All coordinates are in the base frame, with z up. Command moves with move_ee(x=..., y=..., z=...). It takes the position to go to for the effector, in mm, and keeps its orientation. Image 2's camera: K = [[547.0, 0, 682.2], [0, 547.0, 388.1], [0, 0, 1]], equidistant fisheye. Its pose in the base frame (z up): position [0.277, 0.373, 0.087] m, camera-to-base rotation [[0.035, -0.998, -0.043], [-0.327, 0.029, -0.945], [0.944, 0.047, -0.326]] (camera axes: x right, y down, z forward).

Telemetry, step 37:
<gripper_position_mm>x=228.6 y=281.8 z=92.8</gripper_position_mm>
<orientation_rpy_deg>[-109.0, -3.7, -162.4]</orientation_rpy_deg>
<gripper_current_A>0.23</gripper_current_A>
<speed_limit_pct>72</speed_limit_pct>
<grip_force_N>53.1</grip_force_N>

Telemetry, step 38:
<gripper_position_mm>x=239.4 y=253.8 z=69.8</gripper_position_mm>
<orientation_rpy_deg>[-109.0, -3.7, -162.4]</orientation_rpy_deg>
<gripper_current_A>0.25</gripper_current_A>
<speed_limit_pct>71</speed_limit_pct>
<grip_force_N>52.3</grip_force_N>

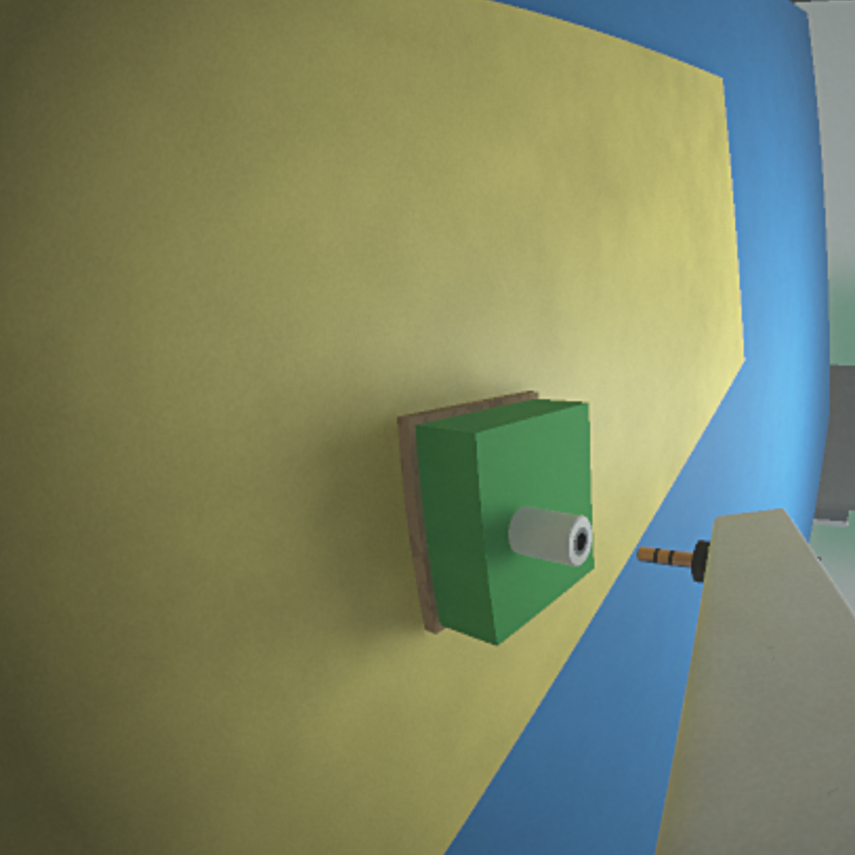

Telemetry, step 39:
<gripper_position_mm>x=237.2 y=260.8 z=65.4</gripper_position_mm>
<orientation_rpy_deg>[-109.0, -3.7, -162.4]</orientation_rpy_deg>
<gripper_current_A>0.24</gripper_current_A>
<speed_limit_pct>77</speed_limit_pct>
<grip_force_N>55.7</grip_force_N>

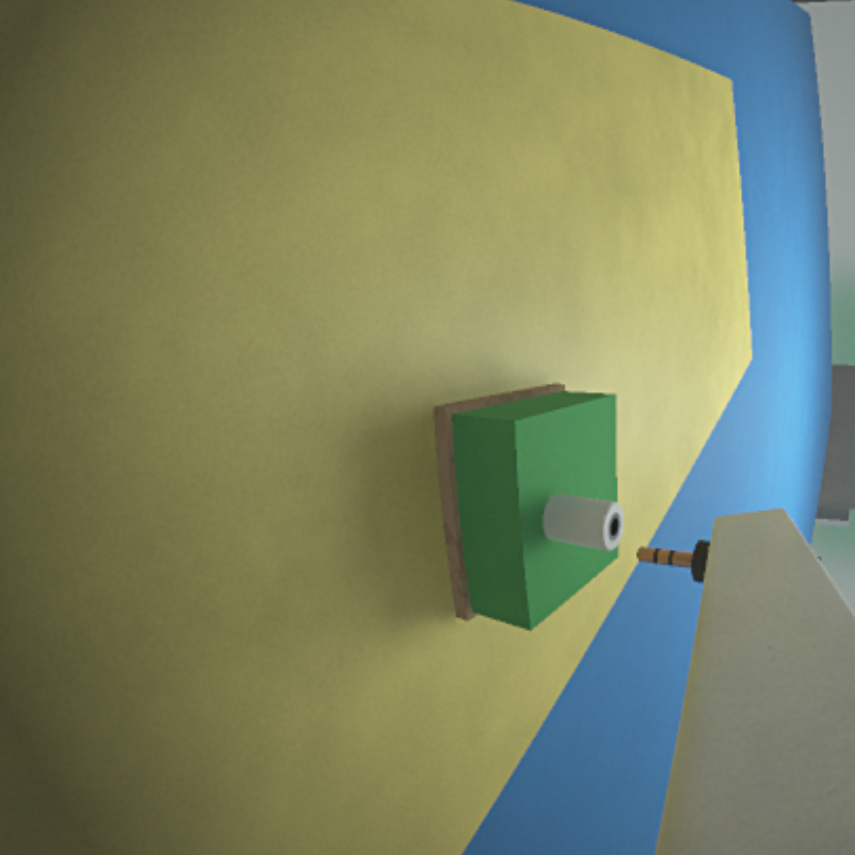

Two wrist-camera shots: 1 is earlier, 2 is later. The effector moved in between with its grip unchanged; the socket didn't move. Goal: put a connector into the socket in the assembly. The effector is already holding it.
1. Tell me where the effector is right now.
x=237.2 y=260.8 z=65.4

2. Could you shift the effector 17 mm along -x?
move_ee(x=220.2, y=260.8, z=65.4)

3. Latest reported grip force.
55.7 N

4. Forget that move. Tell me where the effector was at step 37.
x=228.6 y=281.8 z=92.8

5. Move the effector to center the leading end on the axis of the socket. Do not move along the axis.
move_ee(x=244.0, y=264.7, z=65.4)
